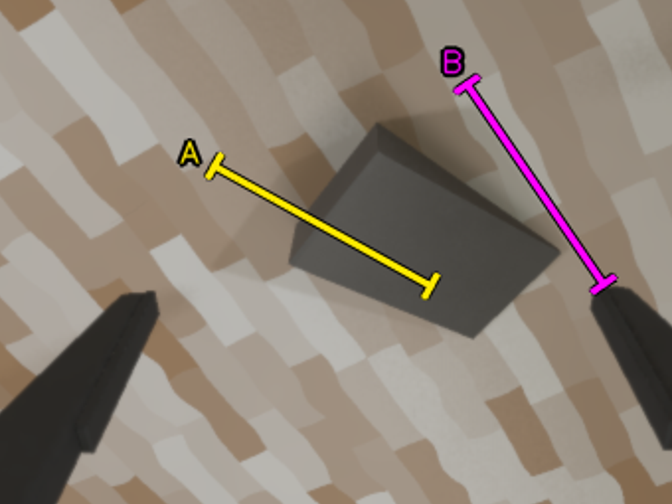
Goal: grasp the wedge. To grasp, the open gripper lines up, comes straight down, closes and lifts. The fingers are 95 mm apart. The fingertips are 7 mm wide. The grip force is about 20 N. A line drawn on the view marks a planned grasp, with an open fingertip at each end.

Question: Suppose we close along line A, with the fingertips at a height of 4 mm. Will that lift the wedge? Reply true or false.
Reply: false
